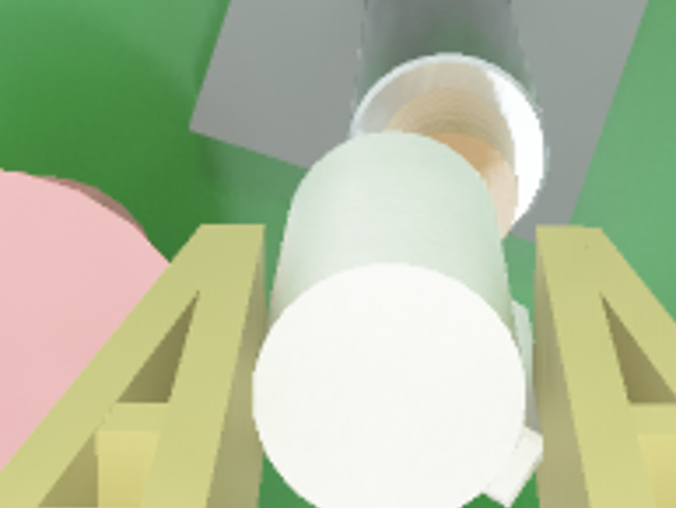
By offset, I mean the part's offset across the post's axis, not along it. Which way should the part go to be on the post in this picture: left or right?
right
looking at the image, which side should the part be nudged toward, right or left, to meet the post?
right
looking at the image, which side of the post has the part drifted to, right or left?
left
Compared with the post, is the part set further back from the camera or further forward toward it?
Further forward
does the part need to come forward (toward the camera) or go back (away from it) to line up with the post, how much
back, 0.9 mm
